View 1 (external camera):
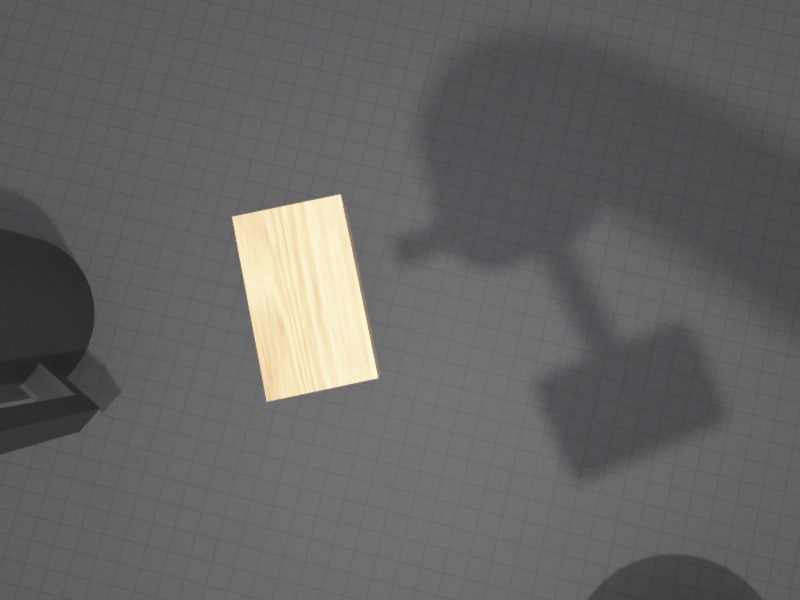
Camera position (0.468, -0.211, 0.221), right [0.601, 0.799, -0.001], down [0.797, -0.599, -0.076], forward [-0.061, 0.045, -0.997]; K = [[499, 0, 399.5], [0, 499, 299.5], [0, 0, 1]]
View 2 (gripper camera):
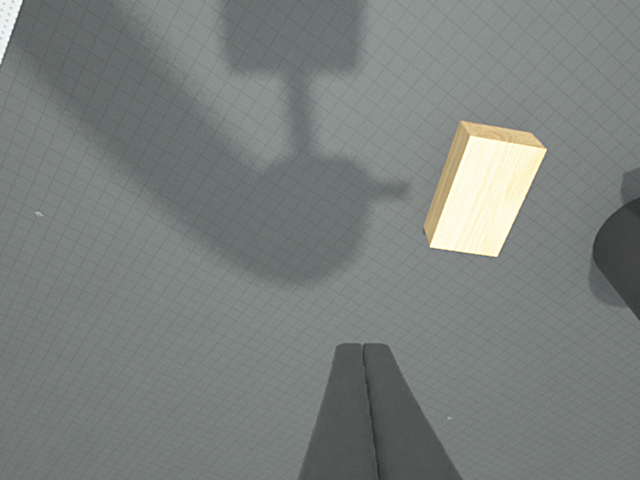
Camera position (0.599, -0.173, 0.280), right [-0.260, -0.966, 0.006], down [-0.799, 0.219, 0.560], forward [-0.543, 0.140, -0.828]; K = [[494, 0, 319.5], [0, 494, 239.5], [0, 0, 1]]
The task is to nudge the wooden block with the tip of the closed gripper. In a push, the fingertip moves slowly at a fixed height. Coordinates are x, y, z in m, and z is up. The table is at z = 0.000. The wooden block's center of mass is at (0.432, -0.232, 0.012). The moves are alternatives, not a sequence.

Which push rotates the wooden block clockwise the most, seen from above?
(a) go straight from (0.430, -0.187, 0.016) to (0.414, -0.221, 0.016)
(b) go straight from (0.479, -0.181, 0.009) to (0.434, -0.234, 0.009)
(b)

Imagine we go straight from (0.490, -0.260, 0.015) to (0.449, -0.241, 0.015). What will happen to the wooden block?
It slides along with almost no turn.
